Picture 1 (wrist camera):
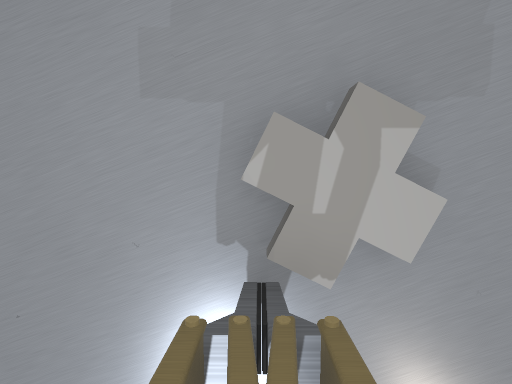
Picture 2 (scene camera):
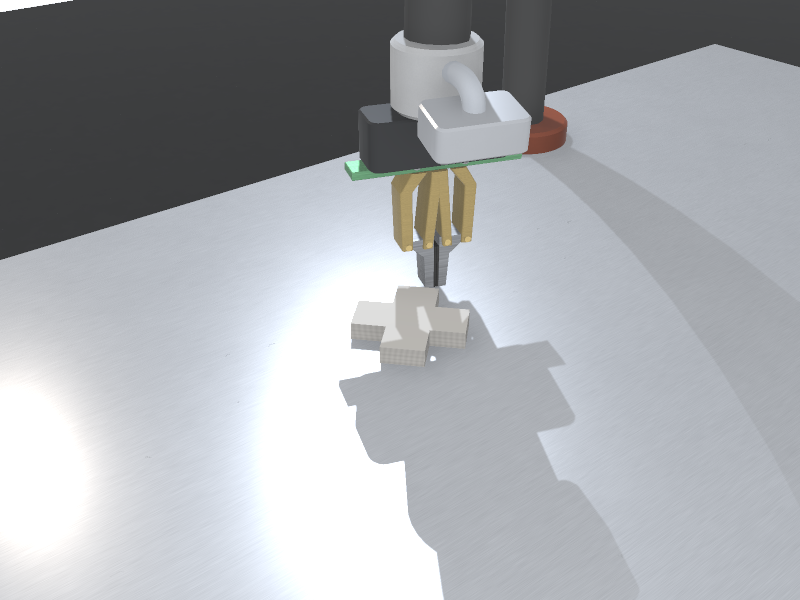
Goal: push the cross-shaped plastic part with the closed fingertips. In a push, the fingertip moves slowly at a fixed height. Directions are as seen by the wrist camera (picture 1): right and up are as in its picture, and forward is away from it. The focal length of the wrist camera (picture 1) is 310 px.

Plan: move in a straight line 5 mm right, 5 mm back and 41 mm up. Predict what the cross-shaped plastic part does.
It slides, and turns clockwise by about 25° (seen from above).

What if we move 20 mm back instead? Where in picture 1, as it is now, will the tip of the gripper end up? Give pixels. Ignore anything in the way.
(262, 320)
